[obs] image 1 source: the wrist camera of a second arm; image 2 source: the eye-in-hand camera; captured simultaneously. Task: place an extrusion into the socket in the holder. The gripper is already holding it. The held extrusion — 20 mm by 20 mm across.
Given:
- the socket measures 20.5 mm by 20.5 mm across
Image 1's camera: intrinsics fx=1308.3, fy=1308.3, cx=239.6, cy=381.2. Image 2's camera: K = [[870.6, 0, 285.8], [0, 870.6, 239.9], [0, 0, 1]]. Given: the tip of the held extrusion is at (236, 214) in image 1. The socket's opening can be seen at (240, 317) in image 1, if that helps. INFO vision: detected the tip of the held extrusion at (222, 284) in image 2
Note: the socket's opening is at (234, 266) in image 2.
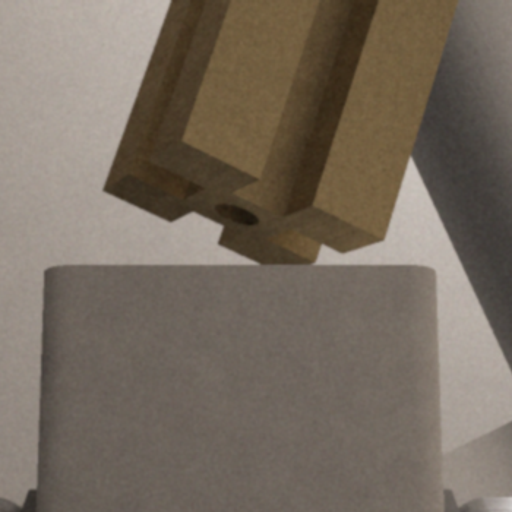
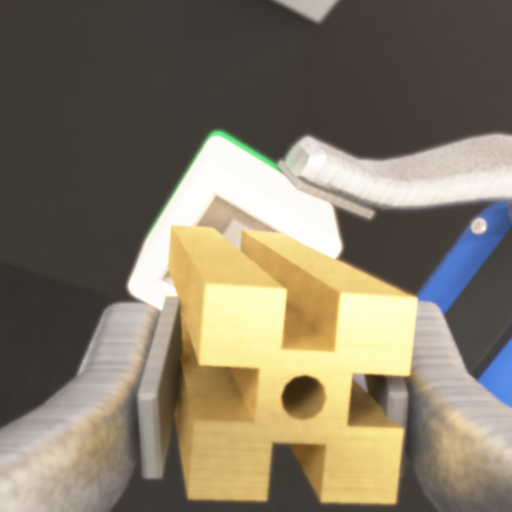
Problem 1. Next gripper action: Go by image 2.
Tilt the extrusion's back end 7.0 deg left and 16.2 deg away from the camera, pivoting on its leading end. Turn it 25.8 deg clockwise, as seen from its back end. Move the extrusion 0.0017 m right. Then guide it straight in.
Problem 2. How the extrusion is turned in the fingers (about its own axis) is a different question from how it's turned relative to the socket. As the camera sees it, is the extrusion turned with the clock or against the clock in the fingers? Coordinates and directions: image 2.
with
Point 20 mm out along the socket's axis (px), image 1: (240, 103)
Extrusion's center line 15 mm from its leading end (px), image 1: (285, 68)
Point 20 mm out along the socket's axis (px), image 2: (229, 311)
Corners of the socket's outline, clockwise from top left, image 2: (215, 195), (308, 251), (251, 333), (160, 282)
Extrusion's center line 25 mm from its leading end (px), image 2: (239, 307)
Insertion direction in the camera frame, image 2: [-0.02, -0.35, 0.94]
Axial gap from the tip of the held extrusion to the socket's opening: 0.0101 m
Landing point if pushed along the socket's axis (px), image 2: (225, 263)
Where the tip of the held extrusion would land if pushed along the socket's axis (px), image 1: (236, 322)
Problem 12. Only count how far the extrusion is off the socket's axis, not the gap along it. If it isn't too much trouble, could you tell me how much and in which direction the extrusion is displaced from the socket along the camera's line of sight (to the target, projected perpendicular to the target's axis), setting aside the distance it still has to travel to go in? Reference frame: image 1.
1.8 mm away from the camera
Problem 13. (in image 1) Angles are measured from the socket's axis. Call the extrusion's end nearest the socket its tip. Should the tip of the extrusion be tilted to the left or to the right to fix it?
The tip should be tilted to the right.
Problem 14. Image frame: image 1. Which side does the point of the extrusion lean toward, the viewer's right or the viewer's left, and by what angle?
The viewer's left, 17.6°
